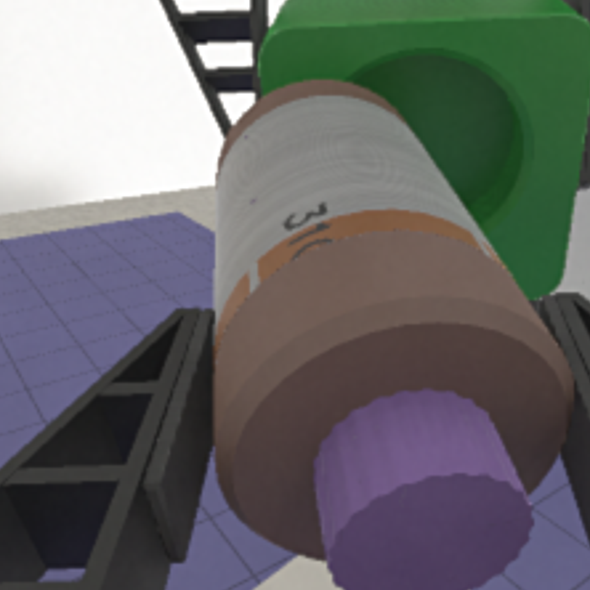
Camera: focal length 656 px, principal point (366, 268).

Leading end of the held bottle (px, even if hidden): (319, 178)
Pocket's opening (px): (421, 162)
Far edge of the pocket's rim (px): (421, 250)
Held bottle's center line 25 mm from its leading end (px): (336, 232)
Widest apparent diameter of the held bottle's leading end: 185 px
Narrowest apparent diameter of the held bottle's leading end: 168 px
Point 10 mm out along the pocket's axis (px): (425, 180)
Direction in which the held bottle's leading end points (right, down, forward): [-0.19, -0.53, 0.83]
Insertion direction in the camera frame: [-0.01, -0.55, 0.84]
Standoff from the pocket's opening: 8.3 mm
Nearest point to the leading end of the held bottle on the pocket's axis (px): (424, 177)
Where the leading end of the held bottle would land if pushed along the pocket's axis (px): (321, 162)
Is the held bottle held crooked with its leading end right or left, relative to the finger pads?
Left
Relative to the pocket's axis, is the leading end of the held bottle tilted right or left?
Left
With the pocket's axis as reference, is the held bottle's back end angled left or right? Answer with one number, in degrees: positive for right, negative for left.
10
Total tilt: 10°
